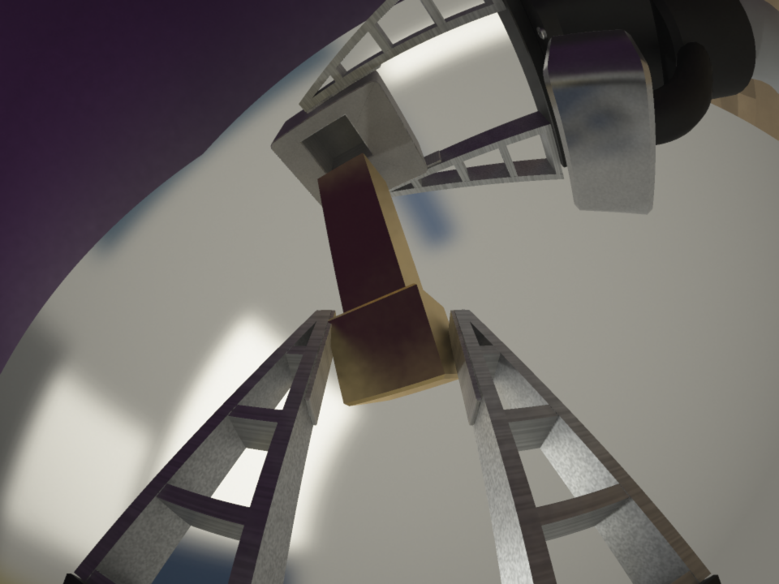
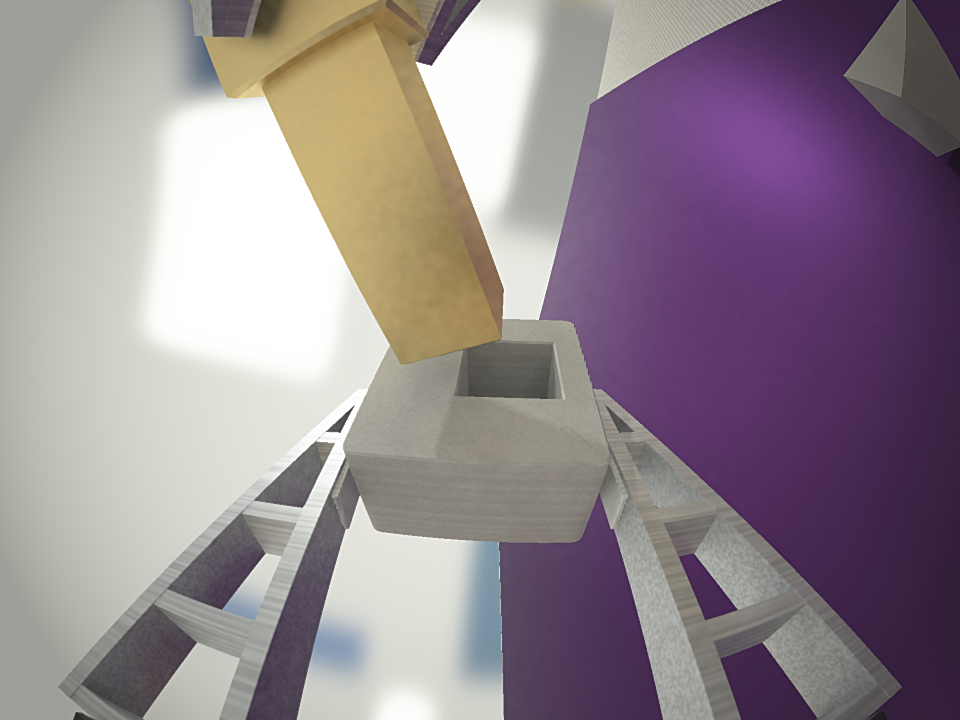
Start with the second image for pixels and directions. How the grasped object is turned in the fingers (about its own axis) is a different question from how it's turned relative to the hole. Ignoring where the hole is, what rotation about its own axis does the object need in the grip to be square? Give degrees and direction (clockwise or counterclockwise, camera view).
24° clockwise
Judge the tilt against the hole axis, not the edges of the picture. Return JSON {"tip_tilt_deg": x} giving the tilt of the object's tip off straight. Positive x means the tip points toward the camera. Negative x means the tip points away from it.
{"tip_tilt_deg": -2}
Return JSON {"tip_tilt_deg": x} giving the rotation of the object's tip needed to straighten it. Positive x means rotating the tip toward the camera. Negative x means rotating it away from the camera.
{"tip_tilt_deg": 2}
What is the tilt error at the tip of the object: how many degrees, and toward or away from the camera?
2° away from the camera
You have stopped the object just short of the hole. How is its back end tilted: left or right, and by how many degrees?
Left, 19°
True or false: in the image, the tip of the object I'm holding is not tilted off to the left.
True
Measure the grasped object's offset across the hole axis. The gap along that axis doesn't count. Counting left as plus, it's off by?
11.9 mm
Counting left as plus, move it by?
-11.9 mm
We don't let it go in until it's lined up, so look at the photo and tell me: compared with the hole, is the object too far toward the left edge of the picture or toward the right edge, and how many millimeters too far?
Toward the left edge, 11.9 mm
